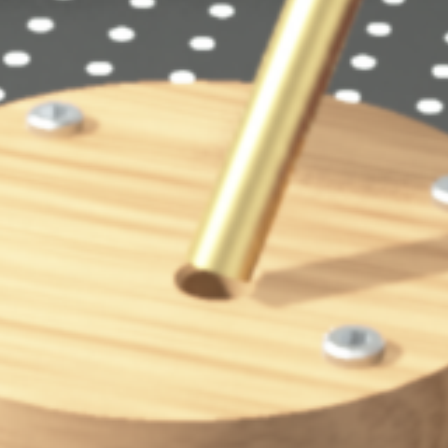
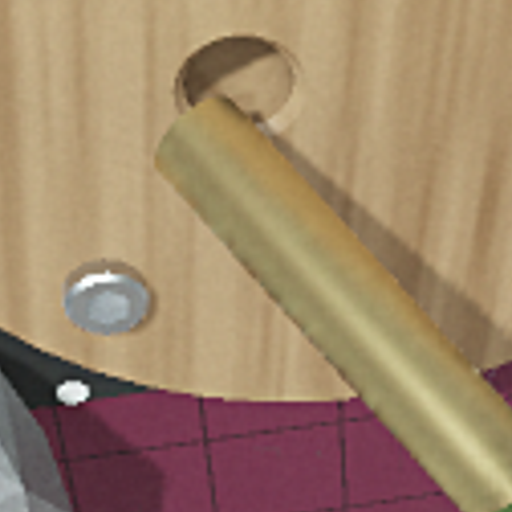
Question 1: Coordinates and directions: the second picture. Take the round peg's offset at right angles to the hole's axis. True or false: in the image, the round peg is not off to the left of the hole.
False
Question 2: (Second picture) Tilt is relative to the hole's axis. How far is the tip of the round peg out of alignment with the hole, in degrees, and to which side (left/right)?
27 degrees, left
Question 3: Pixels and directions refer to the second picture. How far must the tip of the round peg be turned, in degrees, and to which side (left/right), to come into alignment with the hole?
27 degrees, right
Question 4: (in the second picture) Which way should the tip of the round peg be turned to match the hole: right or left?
Right
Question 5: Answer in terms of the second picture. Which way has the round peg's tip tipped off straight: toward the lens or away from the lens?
Toward the lens, by 19°.
